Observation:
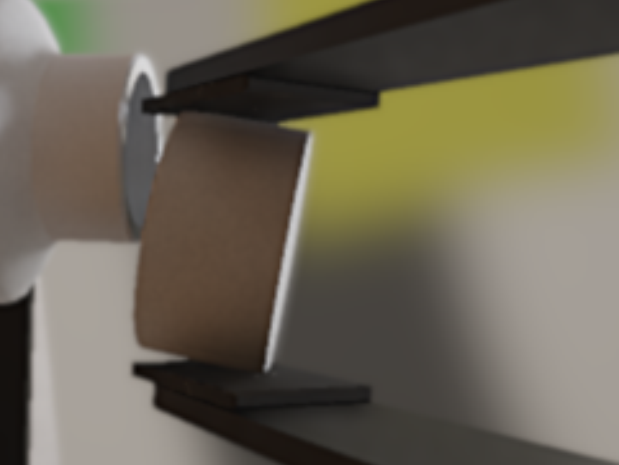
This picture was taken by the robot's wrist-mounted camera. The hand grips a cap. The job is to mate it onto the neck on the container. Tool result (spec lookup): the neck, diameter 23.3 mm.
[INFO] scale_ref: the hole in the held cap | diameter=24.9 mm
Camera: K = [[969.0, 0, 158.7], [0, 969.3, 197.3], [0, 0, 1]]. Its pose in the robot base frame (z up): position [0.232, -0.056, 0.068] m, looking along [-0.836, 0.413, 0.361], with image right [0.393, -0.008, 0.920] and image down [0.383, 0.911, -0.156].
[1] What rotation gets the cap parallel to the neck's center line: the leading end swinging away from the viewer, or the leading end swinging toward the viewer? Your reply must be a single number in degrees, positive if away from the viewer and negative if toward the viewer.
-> 1
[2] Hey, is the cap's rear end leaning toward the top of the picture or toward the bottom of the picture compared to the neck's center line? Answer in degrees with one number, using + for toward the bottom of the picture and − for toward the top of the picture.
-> 9
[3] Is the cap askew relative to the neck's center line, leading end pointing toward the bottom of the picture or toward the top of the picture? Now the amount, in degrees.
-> 9° up
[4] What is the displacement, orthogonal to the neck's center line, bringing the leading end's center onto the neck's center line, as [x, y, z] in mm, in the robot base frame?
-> [-5.3, -7.7, 3.0]
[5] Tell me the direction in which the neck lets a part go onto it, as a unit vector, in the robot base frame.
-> [-0.56, 0.06, -0.83]
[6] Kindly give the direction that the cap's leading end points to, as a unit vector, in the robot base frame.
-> [-0.59, -0.09, -0.80]
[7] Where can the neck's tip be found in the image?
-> (143,149)
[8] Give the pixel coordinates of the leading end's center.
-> (164,228)
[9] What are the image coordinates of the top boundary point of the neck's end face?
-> (145,58)
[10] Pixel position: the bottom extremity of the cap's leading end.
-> (143,346)
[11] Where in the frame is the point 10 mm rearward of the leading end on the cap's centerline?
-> (247,244)
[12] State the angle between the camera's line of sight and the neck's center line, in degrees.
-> 78
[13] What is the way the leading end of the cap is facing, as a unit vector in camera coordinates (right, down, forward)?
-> [-0.97, -0.18, 0.17]
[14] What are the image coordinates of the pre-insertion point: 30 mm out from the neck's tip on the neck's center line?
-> (395,154)
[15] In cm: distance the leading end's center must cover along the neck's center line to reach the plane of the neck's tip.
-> 0.34 cm
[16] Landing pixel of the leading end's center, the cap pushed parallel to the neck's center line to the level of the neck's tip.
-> (136,227)
